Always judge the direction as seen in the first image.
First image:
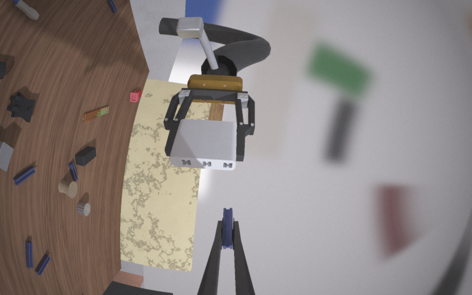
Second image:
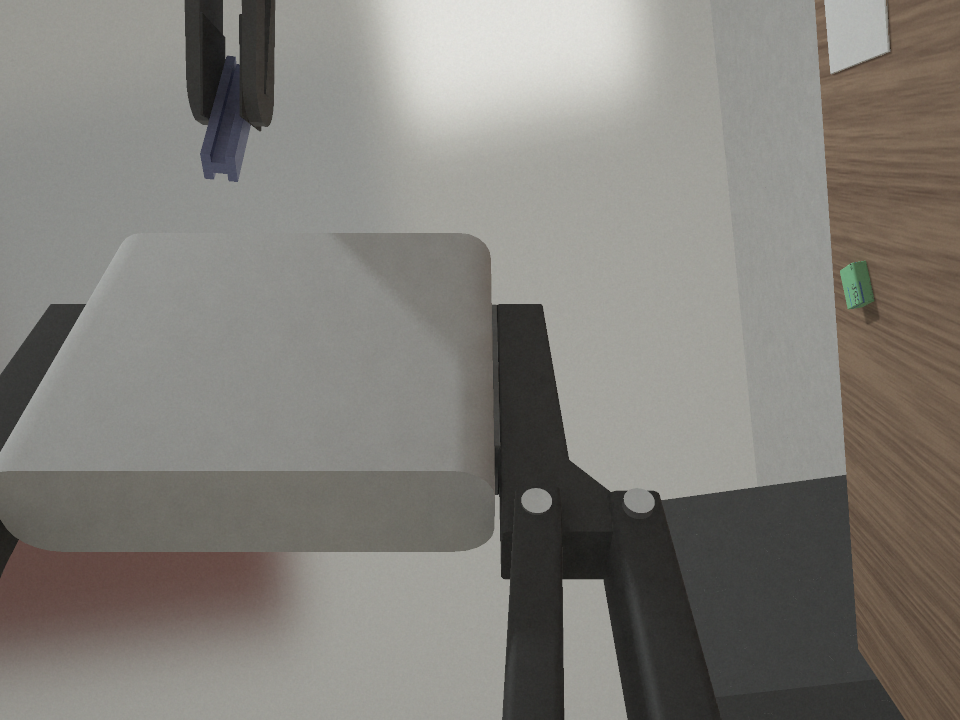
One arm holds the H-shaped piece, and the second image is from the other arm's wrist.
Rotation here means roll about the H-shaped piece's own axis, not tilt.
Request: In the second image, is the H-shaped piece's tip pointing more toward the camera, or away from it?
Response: Toward
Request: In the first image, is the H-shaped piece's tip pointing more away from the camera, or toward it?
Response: Away
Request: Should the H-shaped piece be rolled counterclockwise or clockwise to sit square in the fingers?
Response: Clockwise
